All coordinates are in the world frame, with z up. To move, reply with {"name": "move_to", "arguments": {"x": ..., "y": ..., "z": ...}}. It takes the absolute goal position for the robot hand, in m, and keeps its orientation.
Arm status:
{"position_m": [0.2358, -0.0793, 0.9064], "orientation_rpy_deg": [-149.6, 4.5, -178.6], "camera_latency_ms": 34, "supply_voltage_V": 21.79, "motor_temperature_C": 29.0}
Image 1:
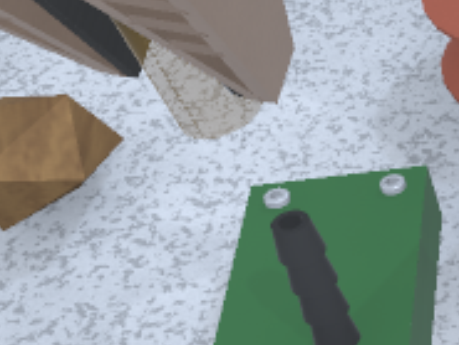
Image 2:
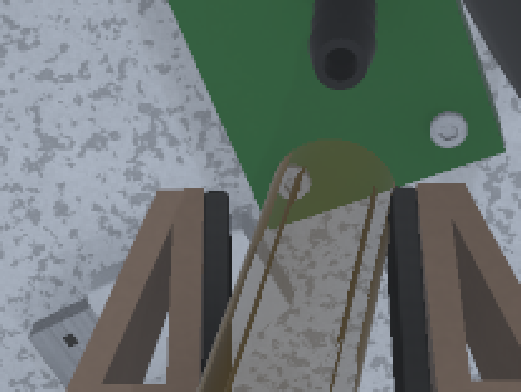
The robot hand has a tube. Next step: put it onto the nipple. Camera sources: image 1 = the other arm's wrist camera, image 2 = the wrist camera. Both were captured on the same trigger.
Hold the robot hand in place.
{"name": "move_to", "arguments": {"x": 0.2358, "y": -0.0793, "z": 0.9064}}
